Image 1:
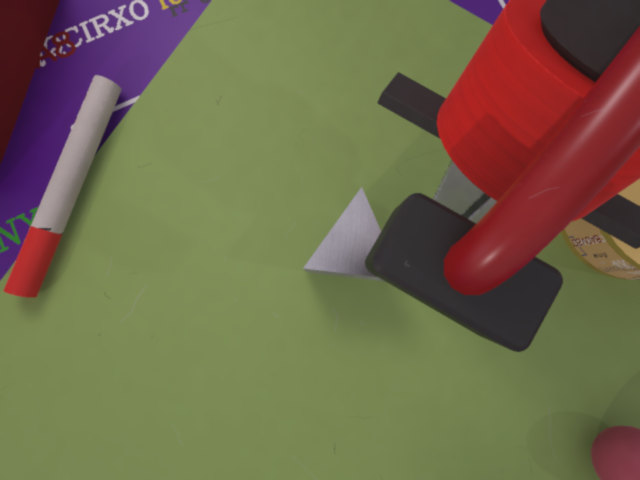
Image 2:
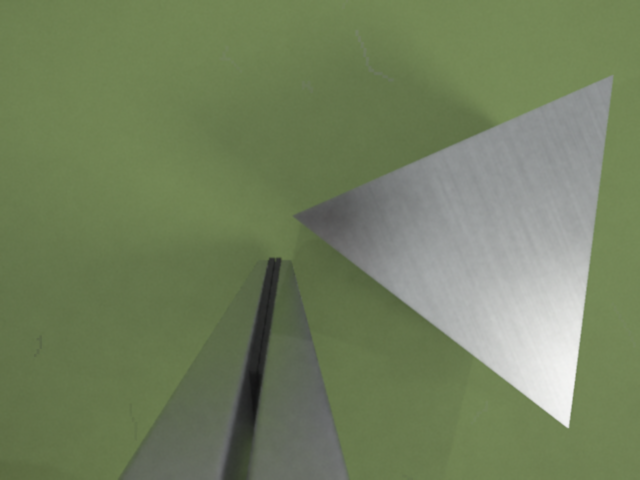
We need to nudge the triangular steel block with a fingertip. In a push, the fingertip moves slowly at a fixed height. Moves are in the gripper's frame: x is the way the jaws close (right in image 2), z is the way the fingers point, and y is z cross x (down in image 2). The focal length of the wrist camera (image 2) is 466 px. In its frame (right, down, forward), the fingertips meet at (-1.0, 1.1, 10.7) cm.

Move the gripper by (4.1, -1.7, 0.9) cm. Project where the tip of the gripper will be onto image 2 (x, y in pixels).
(458, 205)

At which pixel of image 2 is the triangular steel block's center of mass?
(451, 234)

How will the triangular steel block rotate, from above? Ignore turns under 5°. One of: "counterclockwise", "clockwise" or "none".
clockwise

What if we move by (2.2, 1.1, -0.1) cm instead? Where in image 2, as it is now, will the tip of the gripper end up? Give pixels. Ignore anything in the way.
(369, 325)

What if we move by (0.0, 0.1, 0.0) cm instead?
(277, 291)
